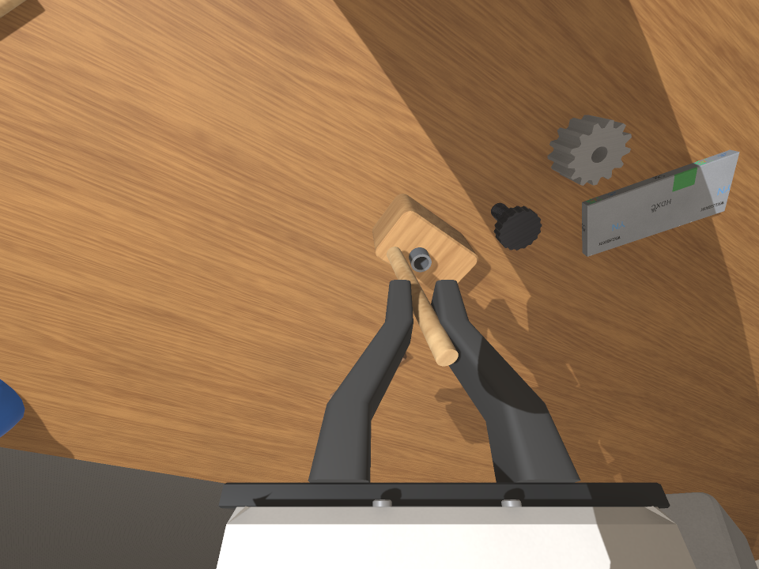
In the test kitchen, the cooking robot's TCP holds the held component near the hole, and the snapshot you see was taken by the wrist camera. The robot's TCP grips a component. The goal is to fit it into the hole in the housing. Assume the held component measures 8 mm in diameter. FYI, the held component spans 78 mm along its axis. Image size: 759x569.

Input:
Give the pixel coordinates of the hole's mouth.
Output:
[421, 263]
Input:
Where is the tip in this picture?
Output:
[393, 253]
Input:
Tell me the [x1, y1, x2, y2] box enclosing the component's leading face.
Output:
[386, 246, 401, 259]
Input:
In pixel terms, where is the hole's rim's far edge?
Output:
[423, 269]
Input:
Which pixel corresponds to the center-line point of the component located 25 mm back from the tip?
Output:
[406, 277]
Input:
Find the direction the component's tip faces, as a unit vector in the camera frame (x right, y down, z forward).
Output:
[-0.20, -0.54, 0.82]
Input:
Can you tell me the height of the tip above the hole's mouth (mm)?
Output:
0.6
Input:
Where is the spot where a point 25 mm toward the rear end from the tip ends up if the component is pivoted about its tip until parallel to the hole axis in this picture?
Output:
[400, 278]
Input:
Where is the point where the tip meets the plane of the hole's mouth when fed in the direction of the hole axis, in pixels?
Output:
[393, 252]
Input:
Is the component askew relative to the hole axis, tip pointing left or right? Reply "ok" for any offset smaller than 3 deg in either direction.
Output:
left
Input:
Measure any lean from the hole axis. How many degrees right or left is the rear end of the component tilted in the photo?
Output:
7° right.
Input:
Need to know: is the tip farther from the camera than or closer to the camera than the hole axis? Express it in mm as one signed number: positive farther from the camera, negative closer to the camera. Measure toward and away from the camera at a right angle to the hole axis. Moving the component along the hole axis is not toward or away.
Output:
-11.7
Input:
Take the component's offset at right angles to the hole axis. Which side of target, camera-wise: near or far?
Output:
Near.
